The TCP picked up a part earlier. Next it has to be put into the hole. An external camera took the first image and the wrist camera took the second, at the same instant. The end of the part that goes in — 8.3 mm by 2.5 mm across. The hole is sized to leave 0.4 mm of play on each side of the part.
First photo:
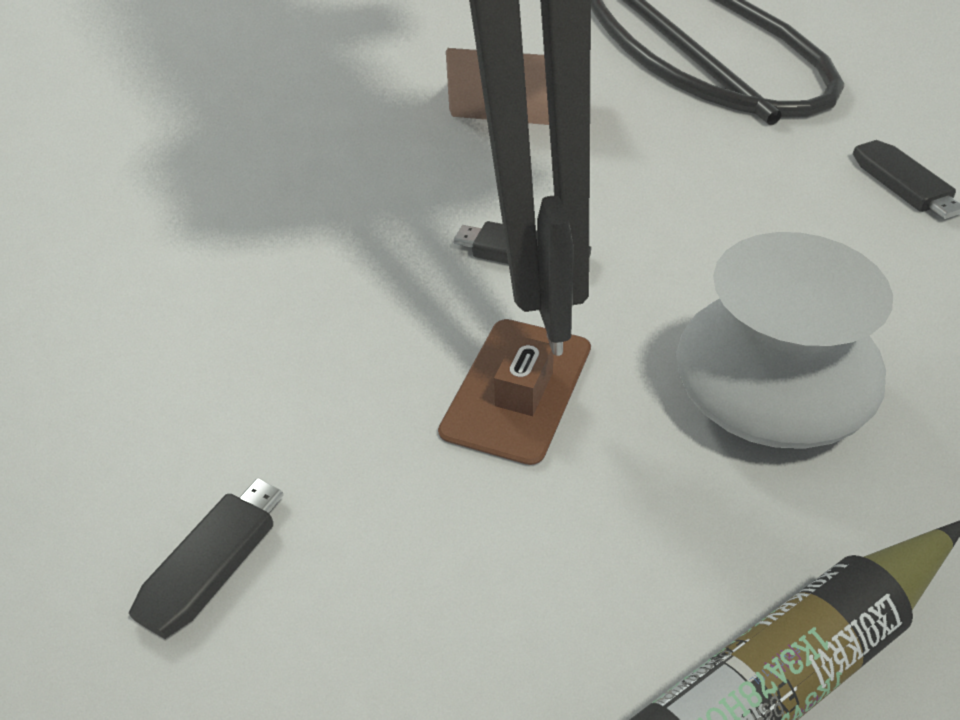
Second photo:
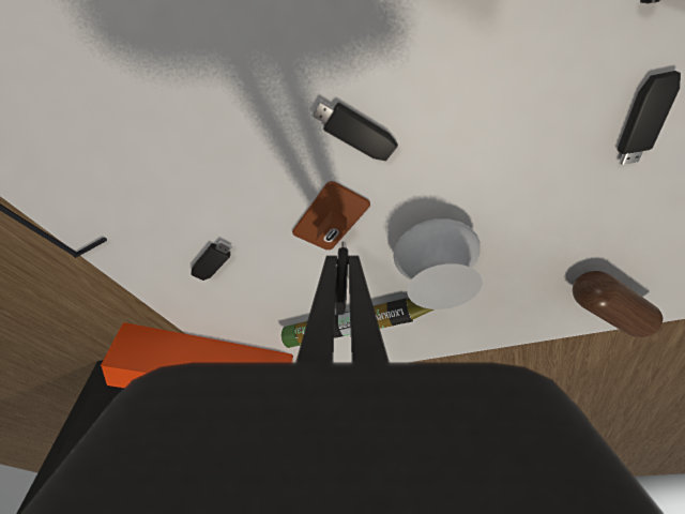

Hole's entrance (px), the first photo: (524, 360)
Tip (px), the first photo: (554, 344)
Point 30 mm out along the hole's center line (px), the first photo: (524, 266)
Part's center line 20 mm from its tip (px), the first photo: (554, 282)
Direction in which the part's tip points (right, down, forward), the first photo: [0.06, 0.68, 0.73]
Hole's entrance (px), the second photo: (331, 235)
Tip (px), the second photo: (343, 246)
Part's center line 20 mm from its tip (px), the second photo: (342, 274)
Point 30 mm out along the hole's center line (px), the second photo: (328, 277)
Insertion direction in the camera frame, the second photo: [0.02, -0.73, 0.68]
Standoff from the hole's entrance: 6.3 mm
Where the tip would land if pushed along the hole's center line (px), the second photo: (343, 238)
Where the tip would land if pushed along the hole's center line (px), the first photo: (553, 362)
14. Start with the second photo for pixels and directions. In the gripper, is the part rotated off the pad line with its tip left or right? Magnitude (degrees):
3° right
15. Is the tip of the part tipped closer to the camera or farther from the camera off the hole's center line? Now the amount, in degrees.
1° closer
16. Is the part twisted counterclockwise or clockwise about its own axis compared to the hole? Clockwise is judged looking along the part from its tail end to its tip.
Counterclockwise
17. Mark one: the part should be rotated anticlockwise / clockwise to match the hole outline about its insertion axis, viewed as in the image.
clockwise
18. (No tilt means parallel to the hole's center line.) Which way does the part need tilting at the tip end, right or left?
Left
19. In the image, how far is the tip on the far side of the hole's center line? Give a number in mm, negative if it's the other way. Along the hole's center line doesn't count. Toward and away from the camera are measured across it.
1.8
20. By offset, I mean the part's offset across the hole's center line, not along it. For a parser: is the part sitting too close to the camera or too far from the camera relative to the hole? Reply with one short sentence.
It is too far from the camera.
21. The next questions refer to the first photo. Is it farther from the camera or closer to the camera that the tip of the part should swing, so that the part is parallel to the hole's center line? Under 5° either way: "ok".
ok
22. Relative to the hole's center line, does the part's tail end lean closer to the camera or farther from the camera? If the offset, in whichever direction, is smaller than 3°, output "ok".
ok
